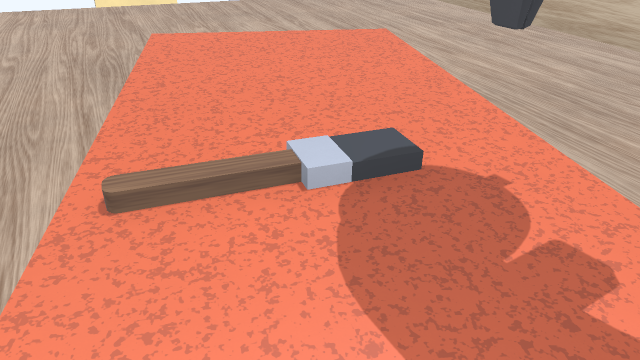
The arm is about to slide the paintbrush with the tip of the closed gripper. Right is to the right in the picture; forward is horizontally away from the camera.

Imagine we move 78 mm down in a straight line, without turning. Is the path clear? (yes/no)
yes
